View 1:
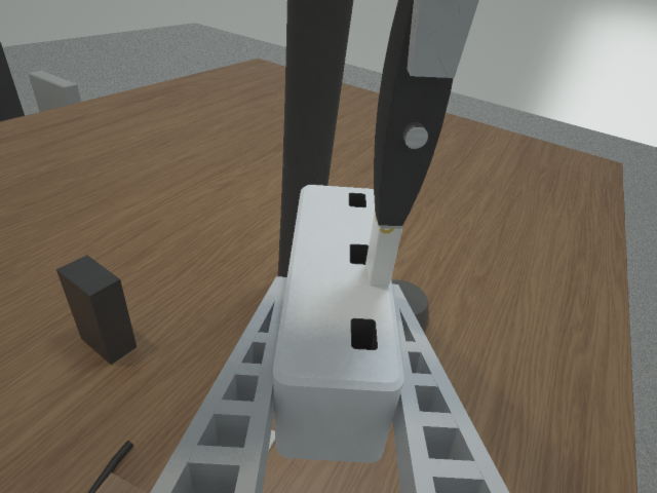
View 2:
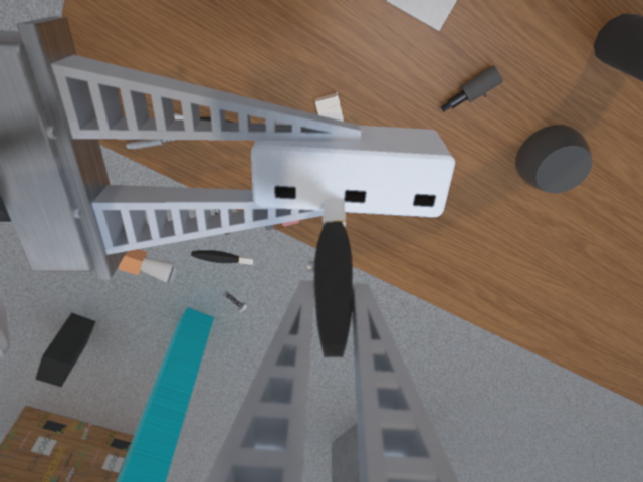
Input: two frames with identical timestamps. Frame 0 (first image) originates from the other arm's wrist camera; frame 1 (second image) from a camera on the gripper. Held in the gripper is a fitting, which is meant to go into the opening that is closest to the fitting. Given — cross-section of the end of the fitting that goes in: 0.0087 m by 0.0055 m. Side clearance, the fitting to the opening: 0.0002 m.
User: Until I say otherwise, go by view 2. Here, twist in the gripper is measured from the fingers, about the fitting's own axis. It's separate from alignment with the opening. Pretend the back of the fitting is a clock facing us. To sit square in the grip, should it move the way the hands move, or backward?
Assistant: It should move the way the hands move, 5°.

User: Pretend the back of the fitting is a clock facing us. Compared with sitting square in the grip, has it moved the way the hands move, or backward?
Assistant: It has moved backward, 5°.

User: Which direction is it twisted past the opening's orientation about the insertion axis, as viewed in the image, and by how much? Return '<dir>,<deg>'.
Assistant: counterclockwise,5

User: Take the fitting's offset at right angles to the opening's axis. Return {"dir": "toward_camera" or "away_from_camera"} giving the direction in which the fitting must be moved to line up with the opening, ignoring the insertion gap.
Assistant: {"dir": "toward_camera"}

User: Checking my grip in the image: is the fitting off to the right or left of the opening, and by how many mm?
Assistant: Left, 8.8 mm

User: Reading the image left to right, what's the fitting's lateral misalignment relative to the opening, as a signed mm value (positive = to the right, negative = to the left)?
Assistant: -8.8 mm

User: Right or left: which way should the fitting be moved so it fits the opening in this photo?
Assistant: right
